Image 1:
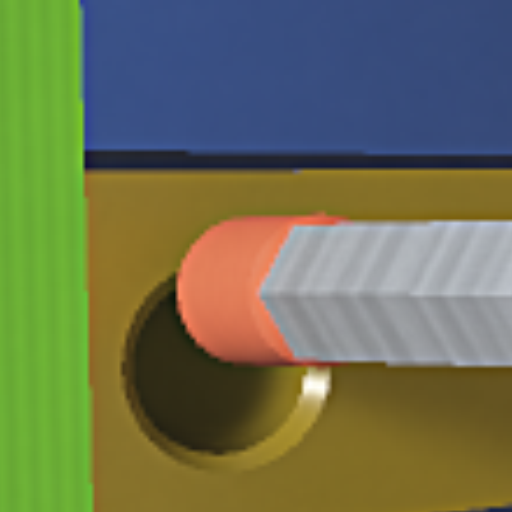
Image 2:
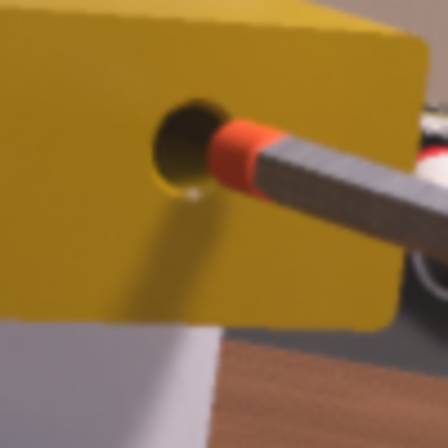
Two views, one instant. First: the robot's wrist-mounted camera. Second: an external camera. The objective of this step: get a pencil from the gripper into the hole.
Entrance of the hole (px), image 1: (228, 365)
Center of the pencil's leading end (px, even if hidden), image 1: (242, 290)
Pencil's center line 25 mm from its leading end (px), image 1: (465, 291)
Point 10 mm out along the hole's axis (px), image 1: (314, 367)
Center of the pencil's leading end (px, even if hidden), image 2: (233, 153)
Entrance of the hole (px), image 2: (194, 149)
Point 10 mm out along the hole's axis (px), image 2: (238, 165)
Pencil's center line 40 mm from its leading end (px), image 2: (420, 216)
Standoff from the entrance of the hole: 2.0 mm
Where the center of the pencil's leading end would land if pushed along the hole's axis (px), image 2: (225, 150)
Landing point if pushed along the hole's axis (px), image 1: (226, 290)
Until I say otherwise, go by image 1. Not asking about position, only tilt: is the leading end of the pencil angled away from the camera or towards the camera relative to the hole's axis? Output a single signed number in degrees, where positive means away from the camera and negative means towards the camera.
1
